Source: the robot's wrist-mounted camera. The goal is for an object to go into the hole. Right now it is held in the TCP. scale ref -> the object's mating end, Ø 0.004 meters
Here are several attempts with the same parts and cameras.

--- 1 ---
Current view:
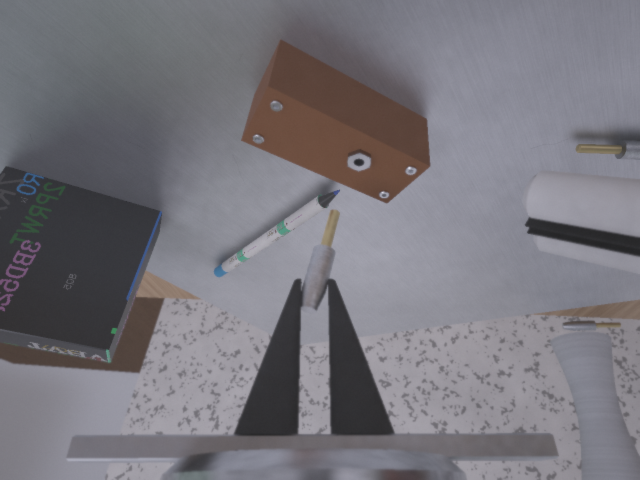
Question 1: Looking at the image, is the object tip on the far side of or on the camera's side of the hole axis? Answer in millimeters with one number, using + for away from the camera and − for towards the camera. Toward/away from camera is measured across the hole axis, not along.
3.2
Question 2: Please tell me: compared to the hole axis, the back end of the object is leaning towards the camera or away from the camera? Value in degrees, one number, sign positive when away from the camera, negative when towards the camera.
-1
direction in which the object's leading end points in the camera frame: [0.23, -0.81, 0.53]

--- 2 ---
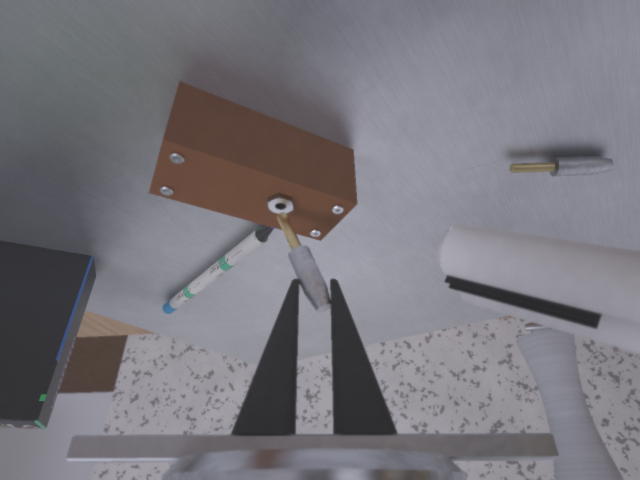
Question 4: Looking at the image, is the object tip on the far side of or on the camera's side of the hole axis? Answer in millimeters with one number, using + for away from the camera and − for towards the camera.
2.9
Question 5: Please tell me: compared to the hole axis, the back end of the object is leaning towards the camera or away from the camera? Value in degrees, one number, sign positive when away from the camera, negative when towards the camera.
-3
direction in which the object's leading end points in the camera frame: [-0.39, -0.77, 0.50]

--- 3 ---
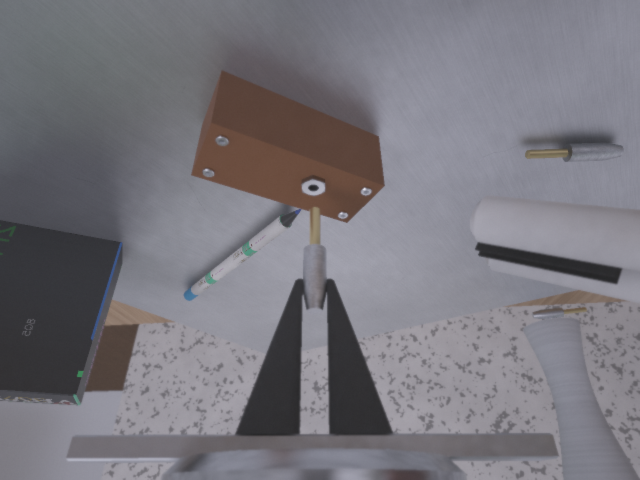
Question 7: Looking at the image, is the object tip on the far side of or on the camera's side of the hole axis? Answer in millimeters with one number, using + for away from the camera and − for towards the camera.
-1.9
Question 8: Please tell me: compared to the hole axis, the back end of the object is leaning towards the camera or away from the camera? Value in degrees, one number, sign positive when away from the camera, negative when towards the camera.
0
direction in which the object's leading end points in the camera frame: [-0.01, -0.85, 0.53]

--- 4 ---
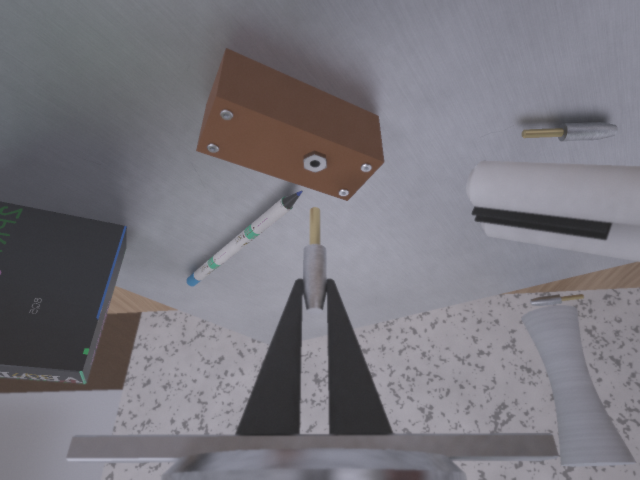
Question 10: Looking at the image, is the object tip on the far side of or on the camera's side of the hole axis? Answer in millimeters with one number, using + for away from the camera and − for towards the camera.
0.0
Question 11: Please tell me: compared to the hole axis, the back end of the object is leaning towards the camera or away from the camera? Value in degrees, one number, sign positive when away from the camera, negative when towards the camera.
0
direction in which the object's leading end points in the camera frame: [-0.01, -0.85, 0.53]

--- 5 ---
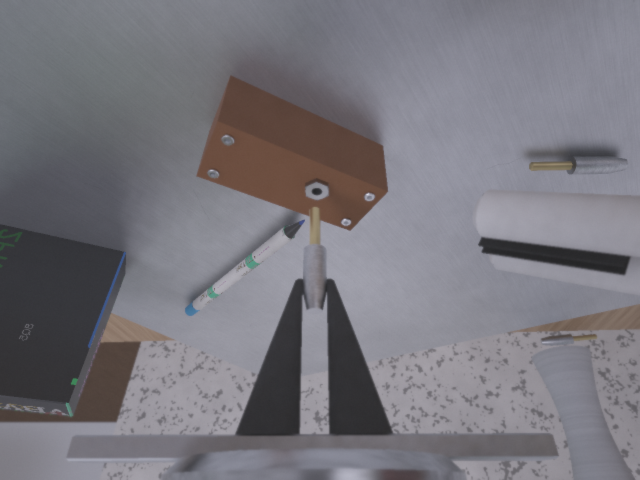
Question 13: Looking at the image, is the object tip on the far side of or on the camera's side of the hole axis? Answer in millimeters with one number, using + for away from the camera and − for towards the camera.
-2.3
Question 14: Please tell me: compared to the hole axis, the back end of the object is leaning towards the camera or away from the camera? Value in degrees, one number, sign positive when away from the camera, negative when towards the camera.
5
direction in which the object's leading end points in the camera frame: [-0.01, -0.85, 0.53]

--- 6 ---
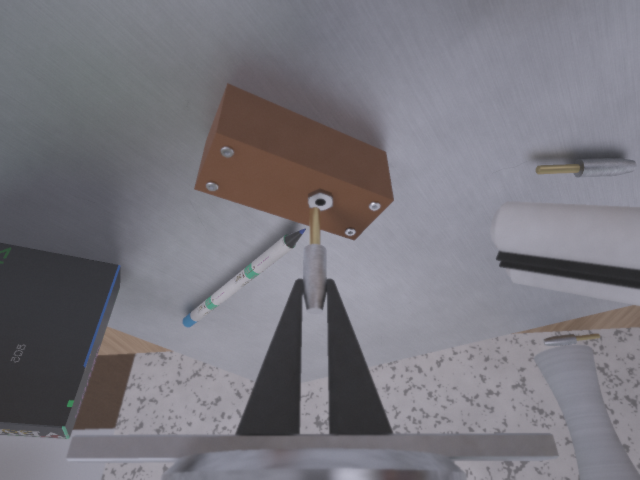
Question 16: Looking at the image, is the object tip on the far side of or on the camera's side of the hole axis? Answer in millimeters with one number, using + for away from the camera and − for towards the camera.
-0.3
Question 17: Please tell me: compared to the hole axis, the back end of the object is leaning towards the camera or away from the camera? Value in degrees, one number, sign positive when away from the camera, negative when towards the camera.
5
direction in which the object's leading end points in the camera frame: [-0.01, -0.85, 0.53]
